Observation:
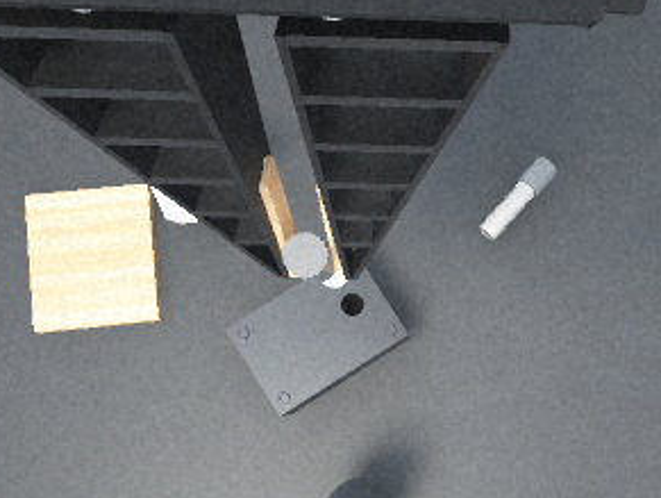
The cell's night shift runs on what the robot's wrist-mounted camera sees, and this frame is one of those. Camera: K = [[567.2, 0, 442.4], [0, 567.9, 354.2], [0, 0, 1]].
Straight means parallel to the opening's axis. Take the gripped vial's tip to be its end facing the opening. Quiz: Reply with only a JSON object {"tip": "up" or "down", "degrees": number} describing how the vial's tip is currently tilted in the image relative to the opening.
{"tip": "up", "degrees": 5.4}

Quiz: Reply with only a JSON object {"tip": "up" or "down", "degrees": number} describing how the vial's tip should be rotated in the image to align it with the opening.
{"tip": "down", "degrees": 5.4}

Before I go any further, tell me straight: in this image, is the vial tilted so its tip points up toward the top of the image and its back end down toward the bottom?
Yes

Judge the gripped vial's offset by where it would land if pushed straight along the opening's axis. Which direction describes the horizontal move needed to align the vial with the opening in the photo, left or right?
Left

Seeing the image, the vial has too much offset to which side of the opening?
The right
